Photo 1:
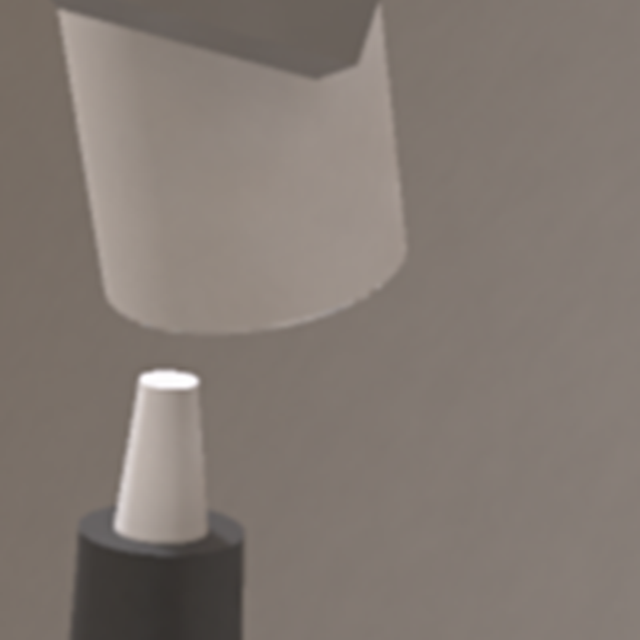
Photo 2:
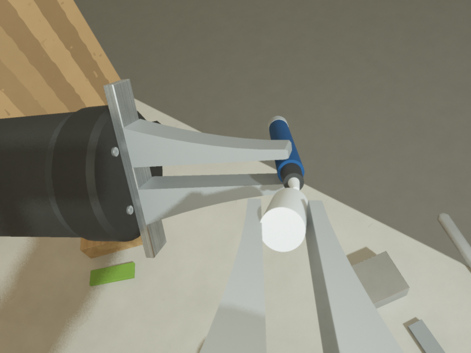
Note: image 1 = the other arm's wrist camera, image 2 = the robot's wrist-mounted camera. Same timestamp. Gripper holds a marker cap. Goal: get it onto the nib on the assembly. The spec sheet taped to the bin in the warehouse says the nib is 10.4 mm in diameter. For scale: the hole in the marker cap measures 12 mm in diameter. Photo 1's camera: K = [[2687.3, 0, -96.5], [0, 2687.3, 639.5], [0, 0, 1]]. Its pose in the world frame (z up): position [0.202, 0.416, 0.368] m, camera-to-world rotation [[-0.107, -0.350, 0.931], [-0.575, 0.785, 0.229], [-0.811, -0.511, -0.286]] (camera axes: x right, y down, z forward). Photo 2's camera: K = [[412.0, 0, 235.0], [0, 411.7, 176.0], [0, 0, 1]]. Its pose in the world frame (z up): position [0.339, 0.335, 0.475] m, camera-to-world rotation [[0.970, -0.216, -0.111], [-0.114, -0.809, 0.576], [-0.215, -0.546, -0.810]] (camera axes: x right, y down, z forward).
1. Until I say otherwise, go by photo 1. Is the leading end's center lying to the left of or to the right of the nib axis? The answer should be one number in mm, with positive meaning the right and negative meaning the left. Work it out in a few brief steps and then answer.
Leading end at (255, 272), nib at (169, 380)
Gap along the axis ≈ 6.9 mm
Pushed straight on, it lands at (247, 399)
Its miss has a component of 79.2 px to the right
Scale that way ≈ 18.41 px/mm
Offset = 79.2 / 18.41 = 4.3 mm
Answer: +4.3
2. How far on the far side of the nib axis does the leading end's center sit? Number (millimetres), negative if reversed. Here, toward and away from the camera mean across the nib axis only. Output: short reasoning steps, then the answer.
Photo 1: leading end at (255, 272), nib at (169, 380)
Photo 2: leading end at (289, 205), nib at (295, 190)
Let g be the gap along the axis, d the offset away from photo 1's camera, and s the offset to the right in photo 1
s ≈ 4.3 mm
In photo 1 it looks 5.9 mm out along the axis: 0.97 g + 0.26 d = 5.9
In photo 2 it looks -4.3 mm across the axis (right is positive): 0.96 d - 0.28 s = -4.3
Solving: g = 6.9 mm, d = -3.2 mm
Answer: -3.2
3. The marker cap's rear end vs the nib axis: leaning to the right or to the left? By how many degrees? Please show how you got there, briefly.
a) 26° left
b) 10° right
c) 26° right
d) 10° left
Leading end at (255, 272)
10 mm back along its center line: (230, 93)
If it were straight, that would be at (267, 82)
The difference has a component of 36.1 px to the left
At about 19.53 px/mm, that's 36.1 / 19.53 = 1.8 mm
Its rear end leans asin(1.8 / 10) = 10° that way, so its leading end points to the right
Answer: d
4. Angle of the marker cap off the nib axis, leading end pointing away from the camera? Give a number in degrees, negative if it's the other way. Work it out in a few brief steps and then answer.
If it were straight, the marker cap would be seen about 77° from end-on
It's seen about 68° from end-on
Its rear end leans 77 - 68 = 9° nearer to the camera, so its leading end points further from the camera
Answer: +9
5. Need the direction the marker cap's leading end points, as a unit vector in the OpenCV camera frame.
[0.19, 0.86, 0.48]
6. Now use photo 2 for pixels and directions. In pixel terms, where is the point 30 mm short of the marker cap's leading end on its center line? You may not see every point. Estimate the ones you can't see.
(283, 226)
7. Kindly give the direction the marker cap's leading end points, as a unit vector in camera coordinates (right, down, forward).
[0.20, -0.17, 0.96]
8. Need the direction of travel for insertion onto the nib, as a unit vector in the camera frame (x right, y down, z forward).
[0.03, -0.36, 0.93]
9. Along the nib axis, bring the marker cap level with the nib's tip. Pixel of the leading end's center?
(288, 199)
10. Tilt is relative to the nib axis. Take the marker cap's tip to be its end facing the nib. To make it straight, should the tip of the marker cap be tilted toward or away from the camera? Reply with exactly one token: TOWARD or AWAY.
TOWARD
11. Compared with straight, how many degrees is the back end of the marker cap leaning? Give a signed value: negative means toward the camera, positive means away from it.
-13°
